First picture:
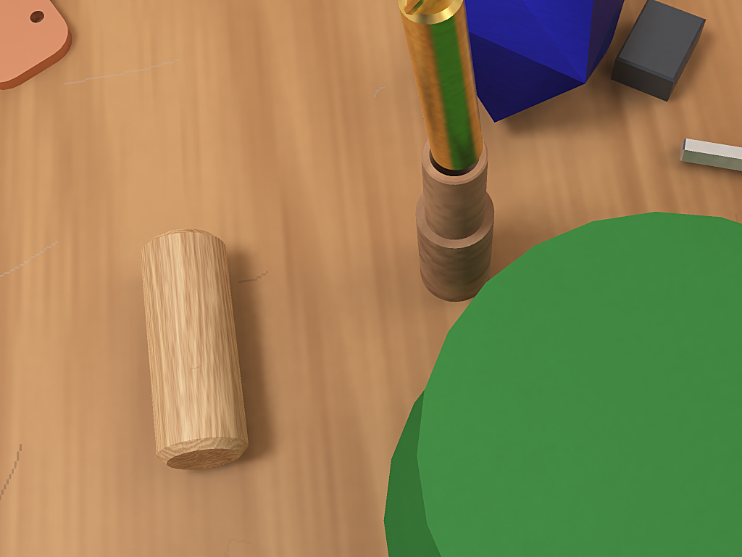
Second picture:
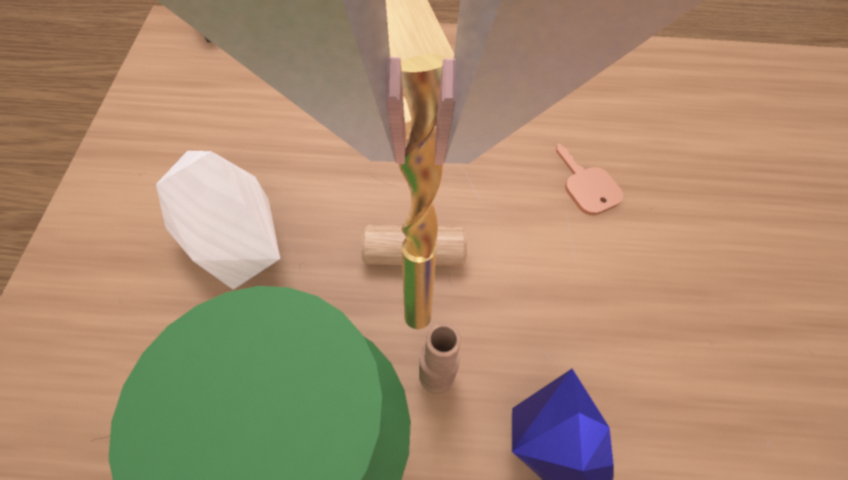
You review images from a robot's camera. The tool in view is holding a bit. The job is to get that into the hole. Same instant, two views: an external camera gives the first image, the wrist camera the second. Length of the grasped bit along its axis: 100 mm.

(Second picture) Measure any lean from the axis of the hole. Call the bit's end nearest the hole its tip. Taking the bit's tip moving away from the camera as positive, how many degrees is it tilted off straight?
-5°
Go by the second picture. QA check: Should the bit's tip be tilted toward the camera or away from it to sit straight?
The tip should be tilted 5° away from the camera.
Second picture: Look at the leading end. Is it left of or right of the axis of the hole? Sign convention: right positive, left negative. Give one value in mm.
-9.9
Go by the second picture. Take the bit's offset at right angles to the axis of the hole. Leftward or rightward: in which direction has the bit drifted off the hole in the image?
Leftward
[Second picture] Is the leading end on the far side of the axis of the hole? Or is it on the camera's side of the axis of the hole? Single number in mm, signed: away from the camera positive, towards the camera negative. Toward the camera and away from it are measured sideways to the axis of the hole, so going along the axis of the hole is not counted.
+0.3
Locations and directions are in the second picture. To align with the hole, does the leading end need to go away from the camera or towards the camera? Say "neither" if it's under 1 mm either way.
neither
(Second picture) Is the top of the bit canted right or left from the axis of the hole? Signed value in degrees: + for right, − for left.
-1
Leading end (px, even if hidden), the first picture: (457, 149)
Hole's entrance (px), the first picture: (454, 153)
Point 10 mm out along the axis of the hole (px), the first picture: (454, 127)
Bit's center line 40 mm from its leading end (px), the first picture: (433, 13)
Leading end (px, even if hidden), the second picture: (417, 317)
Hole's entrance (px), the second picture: (443, 339)
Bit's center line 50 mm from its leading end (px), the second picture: (419, 234)
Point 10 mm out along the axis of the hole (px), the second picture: (445, 330)
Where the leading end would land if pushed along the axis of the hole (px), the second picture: (417, 335)
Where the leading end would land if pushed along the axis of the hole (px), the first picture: (457, 199)
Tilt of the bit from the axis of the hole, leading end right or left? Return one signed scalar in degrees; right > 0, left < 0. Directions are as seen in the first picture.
+5
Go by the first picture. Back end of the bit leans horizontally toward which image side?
Left
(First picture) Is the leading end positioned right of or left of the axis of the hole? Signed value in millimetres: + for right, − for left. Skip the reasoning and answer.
+0.5
